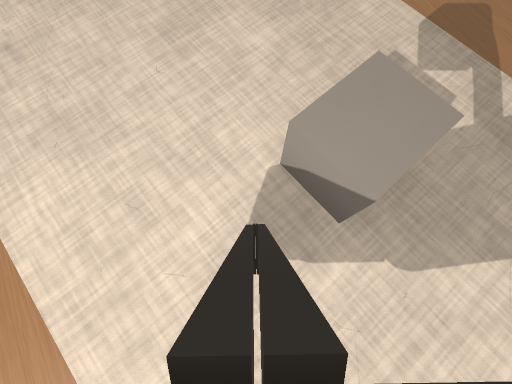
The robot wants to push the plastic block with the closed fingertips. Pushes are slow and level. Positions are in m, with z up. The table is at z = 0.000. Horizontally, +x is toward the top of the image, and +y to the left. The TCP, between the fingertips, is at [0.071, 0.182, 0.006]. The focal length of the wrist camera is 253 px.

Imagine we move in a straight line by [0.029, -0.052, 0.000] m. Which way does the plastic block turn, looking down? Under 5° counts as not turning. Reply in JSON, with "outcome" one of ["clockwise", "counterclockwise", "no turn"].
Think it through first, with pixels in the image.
The push goes from [255, 236] to [333, 192].
In the image, it goes mostly right.
The center of mass is at [357, 143]. Projected to the push's height, it's at [346, 157].
The push's line passes below the center of mass.
Pushing right, below the center of mass, turns it counterclockwise.
Answer: {"outcome": "counterclockwise"}
